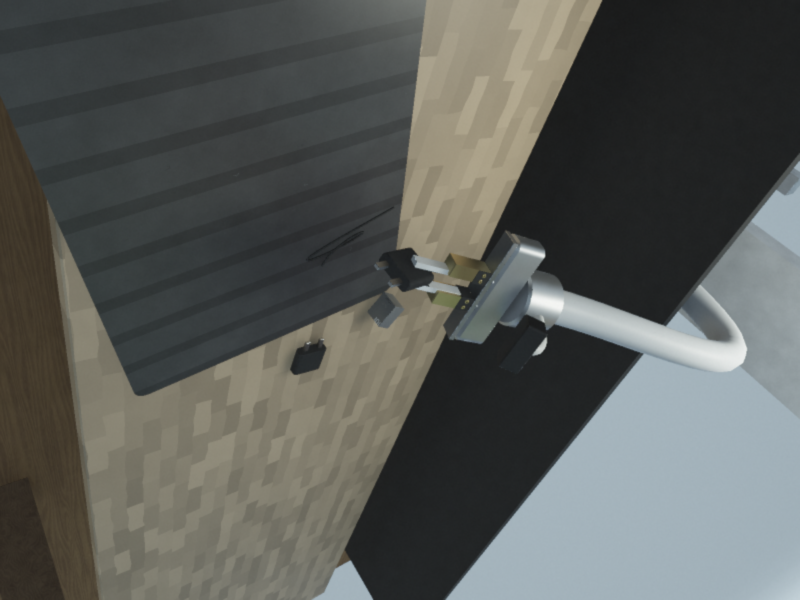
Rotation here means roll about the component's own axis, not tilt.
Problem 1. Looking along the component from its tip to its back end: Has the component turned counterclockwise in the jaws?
No
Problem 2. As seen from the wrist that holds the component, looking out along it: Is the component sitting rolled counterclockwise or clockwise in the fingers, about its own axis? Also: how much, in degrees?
9° counterclockwise
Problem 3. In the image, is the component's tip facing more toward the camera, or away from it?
Toward
